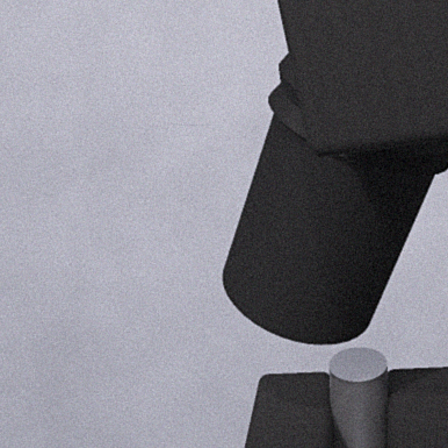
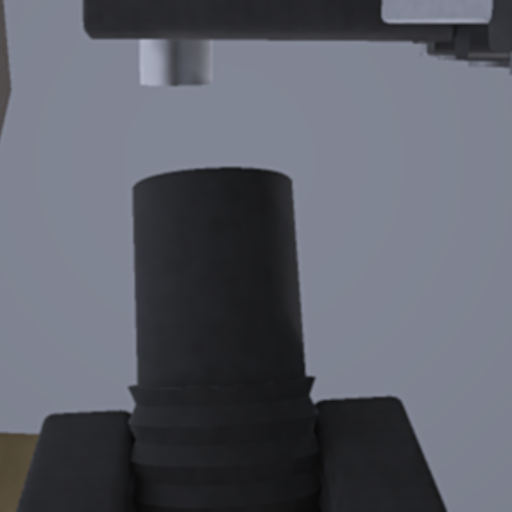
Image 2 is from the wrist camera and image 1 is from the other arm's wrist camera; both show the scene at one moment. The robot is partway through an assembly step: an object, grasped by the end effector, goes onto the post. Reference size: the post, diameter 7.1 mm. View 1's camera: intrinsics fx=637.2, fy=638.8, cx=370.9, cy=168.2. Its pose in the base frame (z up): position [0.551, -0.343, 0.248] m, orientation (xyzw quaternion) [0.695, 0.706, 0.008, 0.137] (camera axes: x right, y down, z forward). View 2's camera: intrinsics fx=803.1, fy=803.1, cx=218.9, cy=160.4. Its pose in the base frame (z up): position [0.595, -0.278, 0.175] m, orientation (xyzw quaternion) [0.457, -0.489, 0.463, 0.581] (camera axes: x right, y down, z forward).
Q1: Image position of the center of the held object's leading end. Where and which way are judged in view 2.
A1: (212, 184)
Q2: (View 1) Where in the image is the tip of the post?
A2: (358, 363)
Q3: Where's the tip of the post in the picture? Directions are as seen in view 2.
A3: (176, 83)
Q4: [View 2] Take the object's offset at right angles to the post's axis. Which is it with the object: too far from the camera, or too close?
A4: Too far from the camera, 6 mm.
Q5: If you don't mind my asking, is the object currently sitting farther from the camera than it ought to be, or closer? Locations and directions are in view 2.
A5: farther
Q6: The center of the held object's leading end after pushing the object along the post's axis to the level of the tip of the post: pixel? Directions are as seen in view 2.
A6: (212, 80)
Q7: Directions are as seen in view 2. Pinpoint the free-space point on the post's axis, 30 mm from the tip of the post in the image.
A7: (178, 370)
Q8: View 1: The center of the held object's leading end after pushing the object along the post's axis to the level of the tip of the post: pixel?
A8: (303, 379)
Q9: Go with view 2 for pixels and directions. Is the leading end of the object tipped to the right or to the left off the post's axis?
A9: Left
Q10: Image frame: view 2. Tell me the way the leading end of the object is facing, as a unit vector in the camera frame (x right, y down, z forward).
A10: [-0.05, -0.97, 0.22]
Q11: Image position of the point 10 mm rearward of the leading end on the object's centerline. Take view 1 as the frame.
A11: (326, 217)
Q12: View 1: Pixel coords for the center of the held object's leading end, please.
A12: (298, 293)
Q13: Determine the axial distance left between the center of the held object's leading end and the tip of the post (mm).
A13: 11
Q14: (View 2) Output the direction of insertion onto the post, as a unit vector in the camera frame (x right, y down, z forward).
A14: [0.00, -0.99, -0.15]
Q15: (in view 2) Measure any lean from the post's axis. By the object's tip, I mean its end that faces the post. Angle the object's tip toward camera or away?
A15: toward
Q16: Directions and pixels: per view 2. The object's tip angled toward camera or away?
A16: away
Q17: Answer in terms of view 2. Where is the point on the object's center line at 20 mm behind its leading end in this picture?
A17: (221, 374)
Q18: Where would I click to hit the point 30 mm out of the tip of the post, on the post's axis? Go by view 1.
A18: (350, 121)
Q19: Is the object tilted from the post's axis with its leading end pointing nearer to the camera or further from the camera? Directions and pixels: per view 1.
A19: Further
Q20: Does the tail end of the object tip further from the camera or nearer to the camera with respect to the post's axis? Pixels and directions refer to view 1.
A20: Nearer
